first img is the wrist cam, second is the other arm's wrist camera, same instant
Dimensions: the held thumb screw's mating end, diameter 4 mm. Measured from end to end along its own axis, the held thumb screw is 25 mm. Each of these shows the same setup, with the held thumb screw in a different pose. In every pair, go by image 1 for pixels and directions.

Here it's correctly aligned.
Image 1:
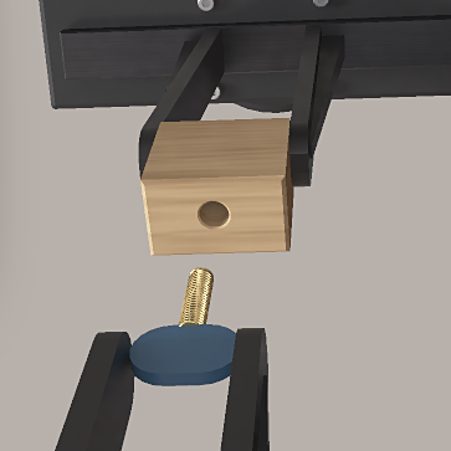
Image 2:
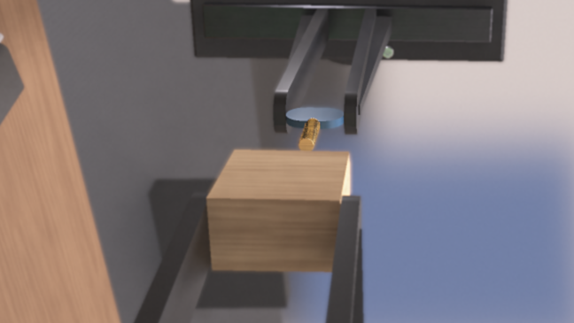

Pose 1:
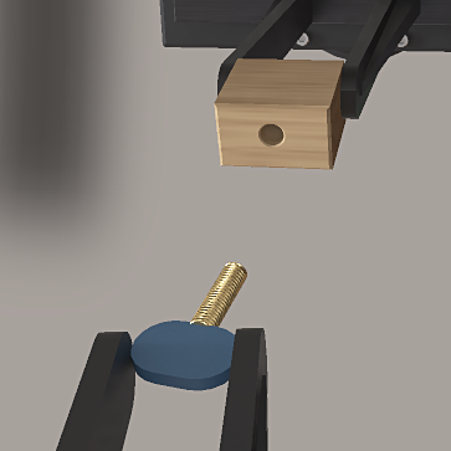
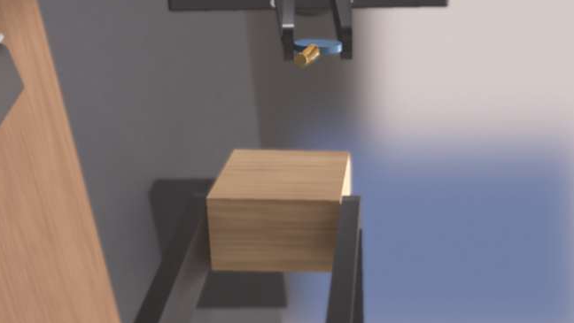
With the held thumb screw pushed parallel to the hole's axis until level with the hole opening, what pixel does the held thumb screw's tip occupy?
(300, 95)

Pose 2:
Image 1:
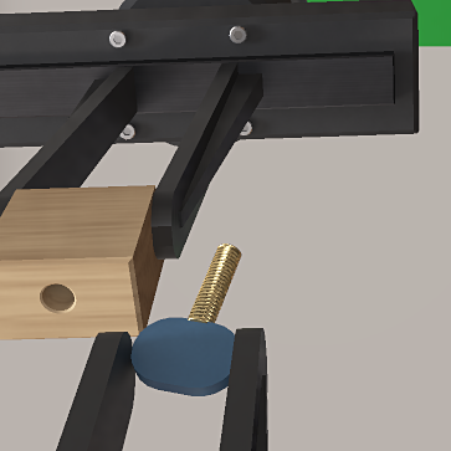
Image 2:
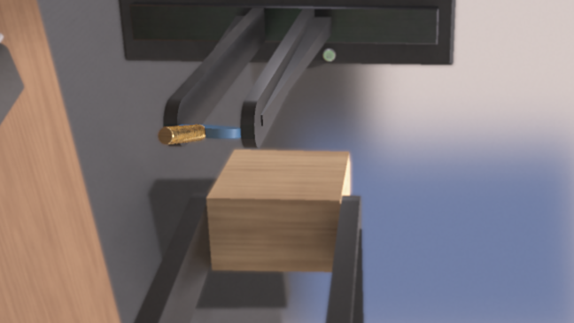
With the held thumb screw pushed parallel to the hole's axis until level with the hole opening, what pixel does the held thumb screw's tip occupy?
(230, 245)

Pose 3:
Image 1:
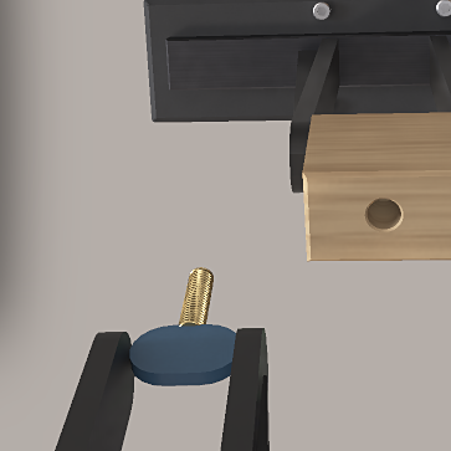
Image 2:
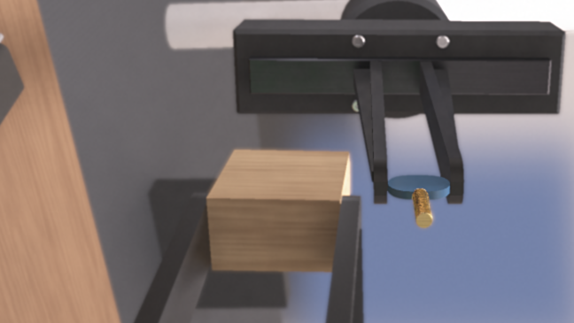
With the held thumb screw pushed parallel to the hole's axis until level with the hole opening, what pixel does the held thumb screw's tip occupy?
(202, 274)

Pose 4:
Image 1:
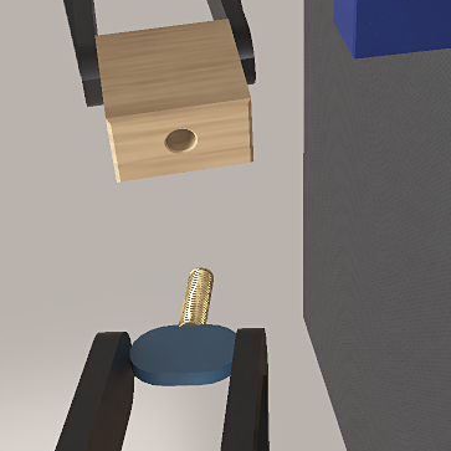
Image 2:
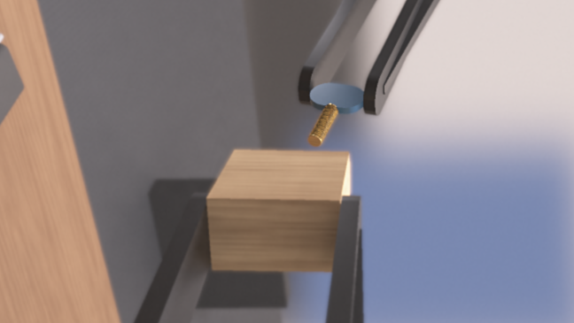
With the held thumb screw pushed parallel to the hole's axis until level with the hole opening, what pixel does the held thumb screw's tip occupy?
(177, 153)
